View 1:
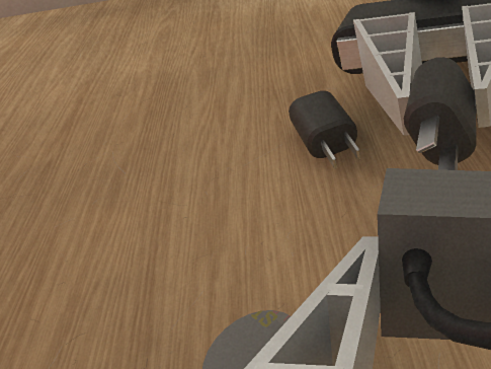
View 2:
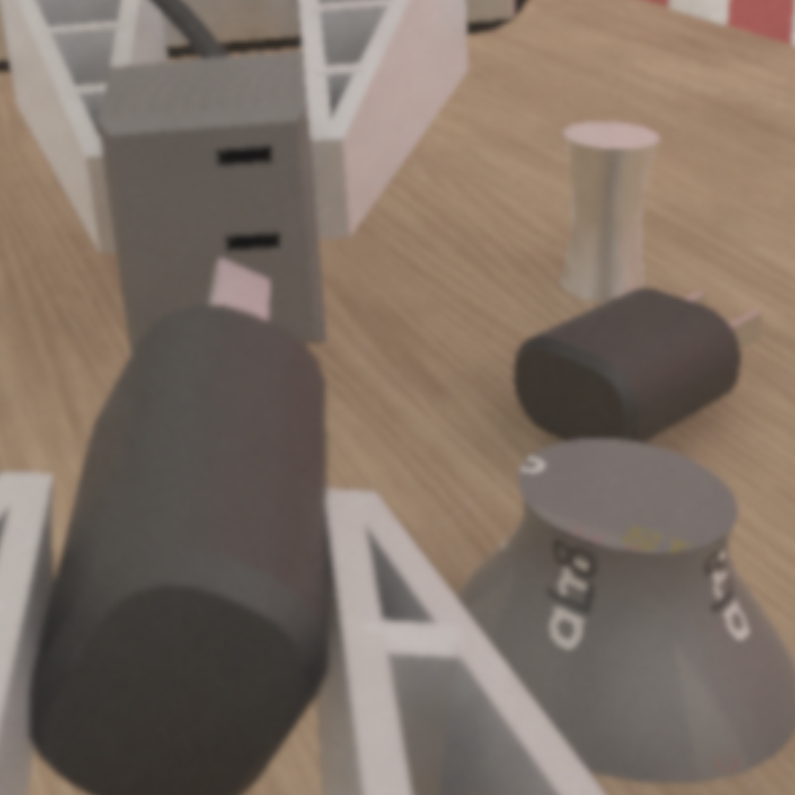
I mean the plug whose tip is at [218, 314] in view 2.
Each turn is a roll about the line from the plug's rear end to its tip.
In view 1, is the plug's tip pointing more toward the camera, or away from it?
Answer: Toward
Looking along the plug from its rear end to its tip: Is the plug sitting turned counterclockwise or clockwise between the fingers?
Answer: Clockwise
